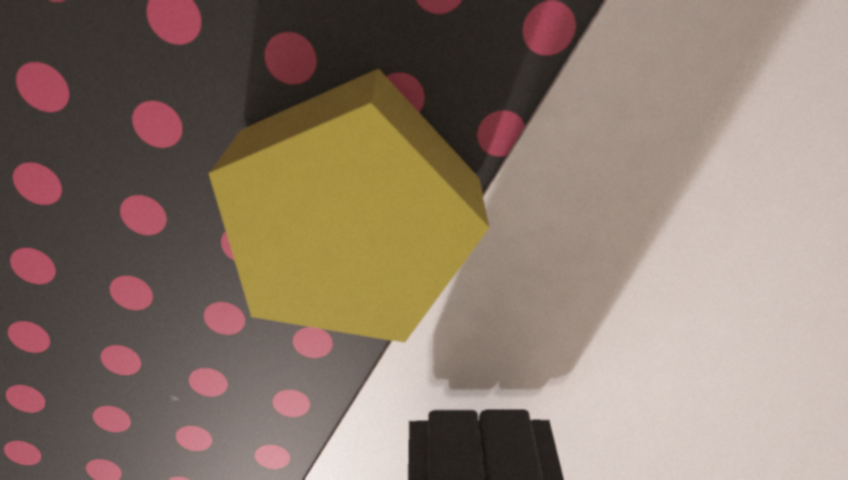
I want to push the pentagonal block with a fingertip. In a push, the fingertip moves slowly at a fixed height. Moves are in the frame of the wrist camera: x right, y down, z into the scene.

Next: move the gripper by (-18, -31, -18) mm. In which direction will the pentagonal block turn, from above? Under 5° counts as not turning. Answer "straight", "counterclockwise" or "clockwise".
straight

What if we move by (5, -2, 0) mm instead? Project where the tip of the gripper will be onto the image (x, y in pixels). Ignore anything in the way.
(505, 418)

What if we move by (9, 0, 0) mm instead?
(524, 431)
